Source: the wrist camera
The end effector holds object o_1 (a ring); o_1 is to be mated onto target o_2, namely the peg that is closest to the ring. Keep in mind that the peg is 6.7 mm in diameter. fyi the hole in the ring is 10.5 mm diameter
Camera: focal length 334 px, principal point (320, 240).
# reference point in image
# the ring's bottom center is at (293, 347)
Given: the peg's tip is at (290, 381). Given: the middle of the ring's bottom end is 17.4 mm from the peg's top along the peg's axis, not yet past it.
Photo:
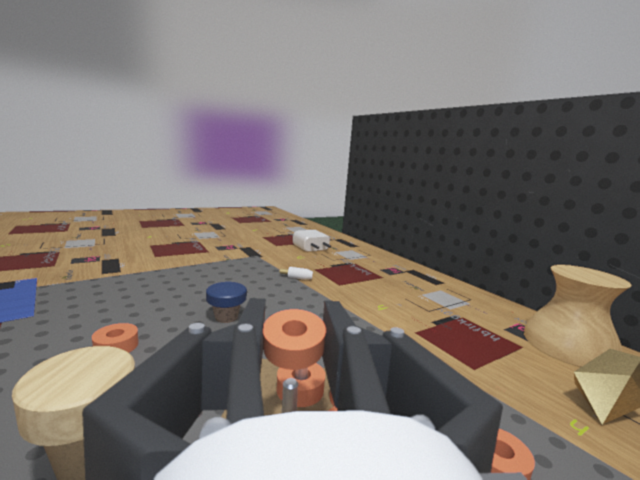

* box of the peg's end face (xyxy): [285, 378, 296, 385]
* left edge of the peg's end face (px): (285, 381)
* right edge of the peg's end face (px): (296, 381)
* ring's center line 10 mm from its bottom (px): (294, 328)
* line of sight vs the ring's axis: 48°
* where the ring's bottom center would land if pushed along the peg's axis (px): (291, 382)
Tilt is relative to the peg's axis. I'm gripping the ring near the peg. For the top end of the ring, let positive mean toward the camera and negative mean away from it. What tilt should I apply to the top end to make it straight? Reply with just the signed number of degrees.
-9
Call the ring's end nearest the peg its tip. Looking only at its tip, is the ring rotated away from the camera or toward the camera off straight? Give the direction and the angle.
Away from the camera, 9°
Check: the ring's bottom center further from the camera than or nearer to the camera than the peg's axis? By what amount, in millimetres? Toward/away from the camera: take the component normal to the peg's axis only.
nearer, 0.8 mm
